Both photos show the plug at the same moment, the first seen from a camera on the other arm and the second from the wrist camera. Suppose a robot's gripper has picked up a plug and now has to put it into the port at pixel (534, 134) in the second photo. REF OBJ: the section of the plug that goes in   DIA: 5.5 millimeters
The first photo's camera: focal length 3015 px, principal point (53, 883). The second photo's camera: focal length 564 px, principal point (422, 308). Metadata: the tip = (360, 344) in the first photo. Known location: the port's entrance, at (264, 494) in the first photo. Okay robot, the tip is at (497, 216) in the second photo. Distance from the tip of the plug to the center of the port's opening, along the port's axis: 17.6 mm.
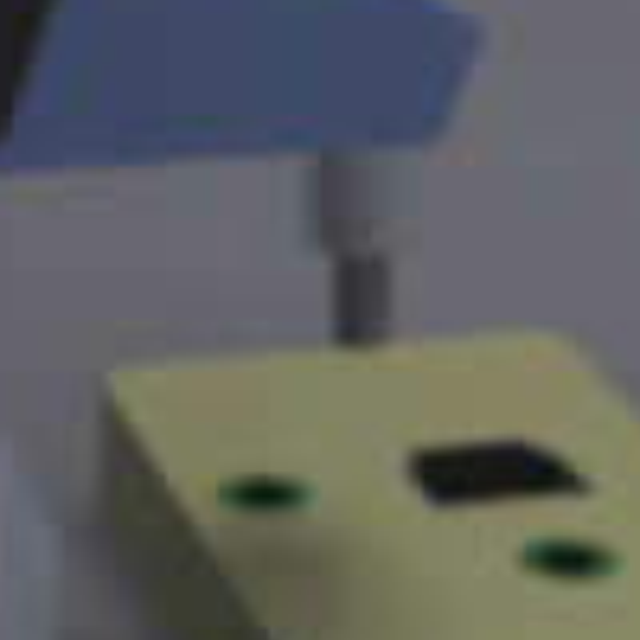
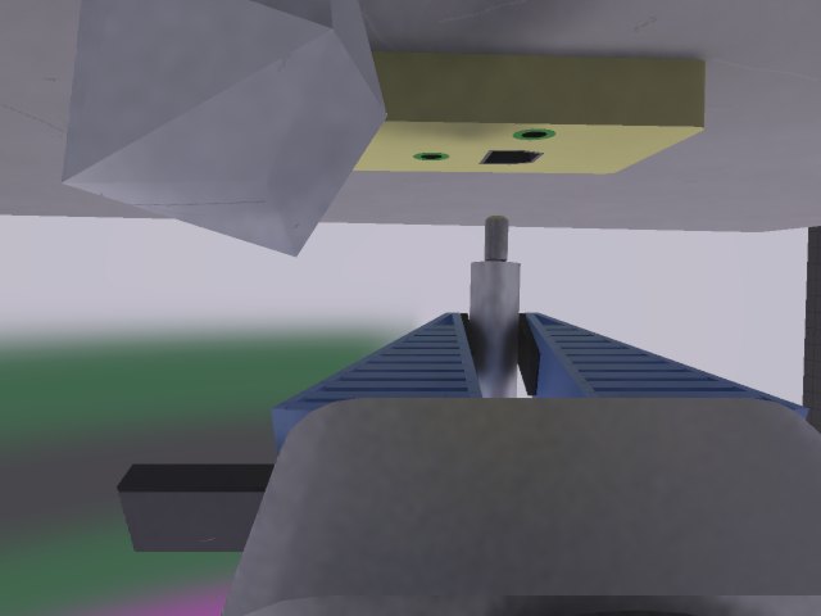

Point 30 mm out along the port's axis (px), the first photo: (274, 199)
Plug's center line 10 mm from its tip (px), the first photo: (362, 244)
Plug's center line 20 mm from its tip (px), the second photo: (494, 301)
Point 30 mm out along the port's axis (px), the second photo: (532, 268)
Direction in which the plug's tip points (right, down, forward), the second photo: [0.03, -1.00, 0.00]
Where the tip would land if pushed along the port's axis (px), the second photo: (497, 141)
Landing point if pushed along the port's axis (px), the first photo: (351, 516)
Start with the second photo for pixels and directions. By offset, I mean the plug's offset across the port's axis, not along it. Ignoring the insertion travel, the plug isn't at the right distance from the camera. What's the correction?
Bring it closer to the camera.
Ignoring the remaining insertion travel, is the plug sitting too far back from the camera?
Yes.
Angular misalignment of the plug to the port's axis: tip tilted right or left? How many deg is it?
Right, 1°
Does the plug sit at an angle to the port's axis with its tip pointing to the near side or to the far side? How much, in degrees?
Far side, 3°
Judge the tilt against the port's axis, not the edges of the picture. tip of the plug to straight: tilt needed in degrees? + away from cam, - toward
-3°
